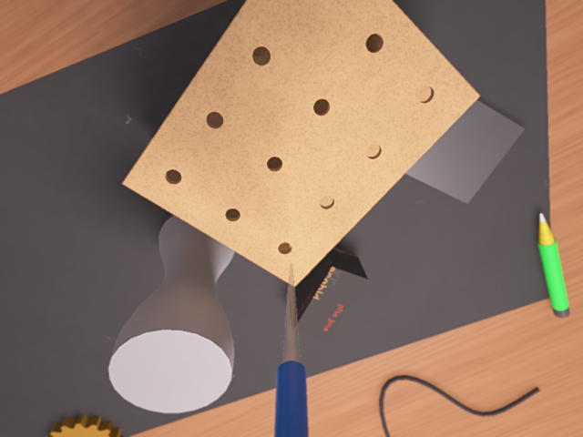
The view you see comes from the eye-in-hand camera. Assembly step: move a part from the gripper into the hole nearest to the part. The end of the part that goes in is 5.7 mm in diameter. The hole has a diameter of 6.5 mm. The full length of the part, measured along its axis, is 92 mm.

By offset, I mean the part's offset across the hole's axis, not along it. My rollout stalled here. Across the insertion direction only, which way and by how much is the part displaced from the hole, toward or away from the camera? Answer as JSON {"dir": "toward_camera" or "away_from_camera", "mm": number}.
{"dir": "toward_camera", "mm": 2.8}
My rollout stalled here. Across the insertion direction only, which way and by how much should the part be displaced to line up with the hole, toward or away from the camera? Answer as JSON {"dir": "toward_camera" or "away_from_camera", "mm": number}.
{"dir": "away_from_camera", "mm": 2.8}
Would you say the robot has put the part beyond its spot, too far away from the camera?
No
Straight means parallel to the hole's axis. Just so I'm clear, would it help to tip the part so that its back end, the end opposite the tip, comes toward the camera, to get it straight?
No
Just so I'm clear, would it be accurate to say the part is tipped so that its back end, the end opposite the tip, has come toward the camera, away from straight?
Yes
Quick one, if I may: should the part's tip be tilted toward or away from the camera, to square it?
Toward
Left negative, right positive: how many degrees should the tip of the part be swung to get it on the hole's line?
-6°
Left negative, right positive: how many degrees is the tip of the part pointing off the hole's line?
6°
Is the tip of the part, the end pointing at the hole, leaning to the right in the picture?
Yes
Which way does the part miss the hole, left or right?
right
